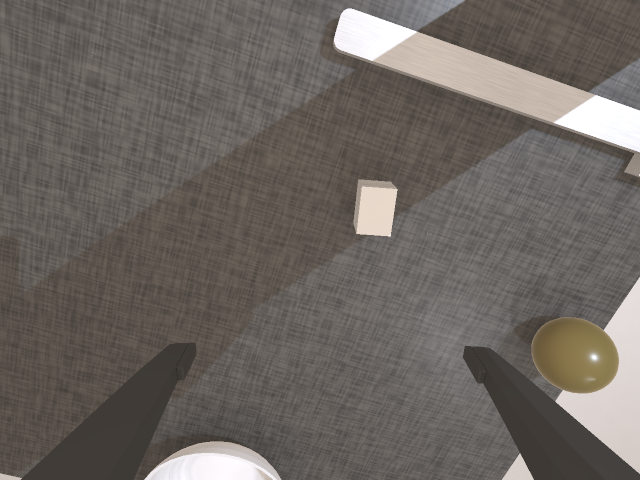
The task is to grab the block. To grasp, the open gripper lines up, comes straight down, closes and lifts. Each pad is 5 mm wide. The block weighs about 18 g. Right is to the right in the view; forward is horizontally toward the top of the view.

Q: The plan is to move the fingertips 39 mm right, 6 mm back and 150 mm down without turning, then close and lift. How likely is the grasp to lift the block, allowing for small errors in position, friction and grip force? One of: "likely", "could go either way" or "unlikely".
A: could go either way
